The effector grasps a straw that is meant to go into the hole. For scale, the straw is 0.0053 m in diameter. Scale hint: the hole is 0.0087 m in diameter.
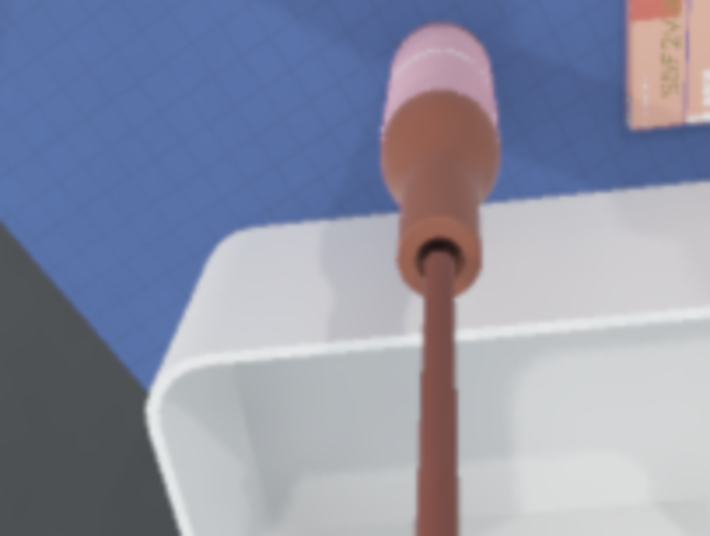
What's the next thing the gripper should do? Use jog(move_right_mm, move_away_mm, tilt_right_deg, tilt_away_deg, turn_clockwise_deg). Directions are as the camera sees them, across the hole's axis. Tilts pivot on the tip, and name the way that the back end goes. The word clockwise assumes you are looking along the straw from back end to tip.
jog(0.0, 0.0, 0, 0, 0)
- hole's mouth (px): (439, 260)
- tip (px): (439, 266)
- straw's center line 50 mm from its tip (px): (438, 413)
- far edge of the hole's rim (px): (439, 284)
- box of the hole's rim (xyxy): [414, 236, 464, 284]
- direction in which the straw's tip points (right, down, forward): [0.00, -0.60, 0.80]
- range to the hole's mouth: 19.3 cm
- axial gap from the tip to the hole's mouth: 2.4 mm
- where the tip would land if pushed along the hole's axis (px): (439, 260)
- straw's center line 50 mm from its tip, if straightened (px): (438, 413)
